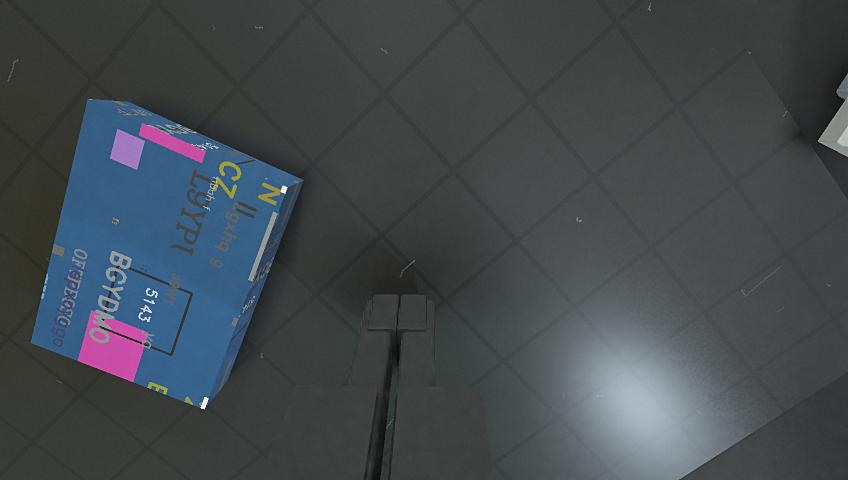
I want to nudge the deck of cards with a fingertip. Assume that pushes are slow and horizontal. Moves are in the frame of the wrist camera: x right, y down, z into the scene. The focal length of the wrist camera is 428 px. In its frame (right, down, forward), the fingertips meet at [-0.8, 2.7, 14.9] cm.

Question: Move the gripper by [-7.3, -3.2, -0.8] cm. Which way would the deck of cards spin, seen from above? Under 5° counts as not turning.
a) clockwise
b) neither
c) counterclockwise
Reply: c

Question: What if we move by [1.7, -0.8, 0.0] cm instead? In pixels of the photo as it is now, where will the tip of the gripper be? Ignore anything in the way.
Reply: [449, 295]
